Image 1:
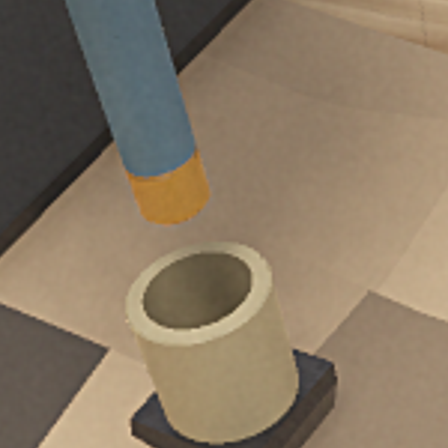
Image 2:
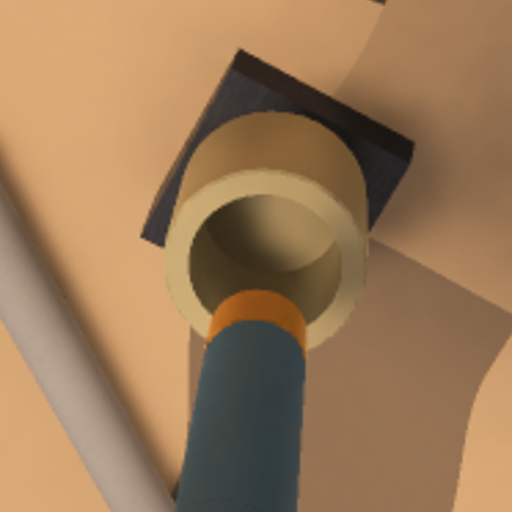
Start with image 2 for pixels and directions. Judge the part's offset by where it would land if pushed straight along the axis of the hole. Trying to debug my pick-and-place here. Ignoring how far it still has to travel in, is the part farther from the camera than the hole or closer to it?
Farther
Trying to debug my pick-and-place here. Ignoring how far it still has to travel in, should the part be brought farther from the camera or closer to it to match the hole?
Closer
